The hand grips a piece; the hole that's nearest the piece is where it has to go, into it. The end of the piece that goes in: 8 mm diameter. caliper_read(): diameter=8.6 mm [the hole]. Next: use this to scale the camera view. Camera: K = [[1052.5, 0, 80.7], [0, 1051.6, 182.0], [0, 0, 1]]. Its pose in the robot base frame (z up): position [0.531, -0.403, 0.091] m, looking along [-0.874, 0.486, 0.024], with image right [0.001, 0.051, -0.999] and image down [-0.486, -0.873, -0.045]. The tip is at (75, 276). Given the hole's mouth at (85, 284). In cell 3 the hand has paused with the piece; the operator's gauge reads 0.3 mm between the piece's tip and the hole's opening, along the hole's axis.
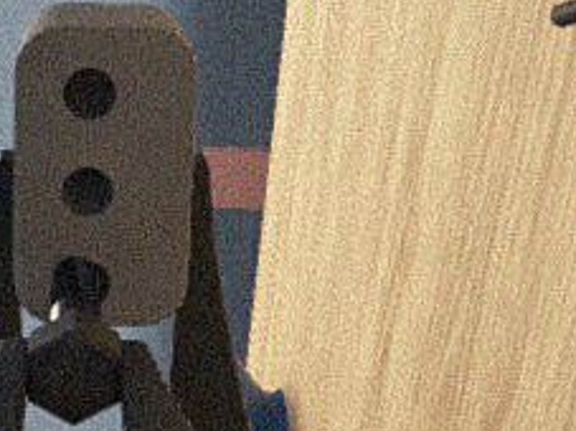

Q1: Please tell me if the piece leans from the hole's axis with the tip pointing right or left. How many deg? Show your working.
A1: Tip at (75, 276)
30 mm back along its center line: (74, 350)
If it were straight, that would be at (73, 359)
The difference has a component of 1.1 px right
At about 7.06 px/mm, that's 1.1 / 7.06 = 0.2 mm
Its rear end leans asin(0.2 / 30) = 0° that way
Answer: 0°
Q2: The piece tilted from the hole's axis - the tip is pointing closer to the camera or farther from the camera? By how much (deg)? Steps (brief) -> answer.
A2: If it were straight, the piece would be seen about 23° from end-on
It's seen about 20° from end-on
Its rear end leans 23 - 20 = 3° closer to the camera, so its tip points farther from the camera
Answer: Farther, 3°
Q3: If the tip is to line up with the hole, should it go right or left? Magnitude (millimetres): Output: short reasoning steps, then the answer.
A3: Tip at (75, 276), hole at (85, 284)
Gap along the axis ≈ 0.3 mm
Pushed straight in, it lands at (75, 276)
Its miss has a component of 9.9 px left
Scale that way ≈ 5.9 px/mm
Offset = 9.9 / 5.9 = 1.7 mm
Answer: Right, 1.7 mm
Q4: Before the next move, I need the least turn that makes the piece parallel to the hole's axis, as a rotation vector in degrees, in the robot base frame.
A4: [0, 0, -2]
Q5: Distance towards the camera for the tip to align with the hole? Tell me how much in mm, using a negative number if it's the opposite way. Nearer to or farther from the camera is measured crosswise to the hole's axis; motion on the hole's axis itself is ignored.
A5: -1.5
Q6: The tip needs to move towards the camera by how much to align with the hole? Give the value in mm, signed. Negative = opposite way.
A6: -1.5
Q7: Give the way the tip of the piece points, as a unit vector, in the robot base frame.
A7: [-0.71, 0.70, 0.03]
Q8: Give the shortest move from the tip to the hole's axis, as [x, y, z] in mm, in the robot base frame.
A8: [-1.1, -1.0, -1.7]
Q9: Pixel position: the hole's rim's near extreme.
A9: (86, 261)
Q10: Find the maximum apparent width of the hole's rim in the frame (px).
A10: 51 px
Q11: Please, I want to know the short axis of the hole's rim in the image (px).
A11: 46 px
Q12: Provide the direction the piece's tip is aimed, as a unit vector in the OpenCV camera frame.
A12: [0.00, -0.26, 0.96]
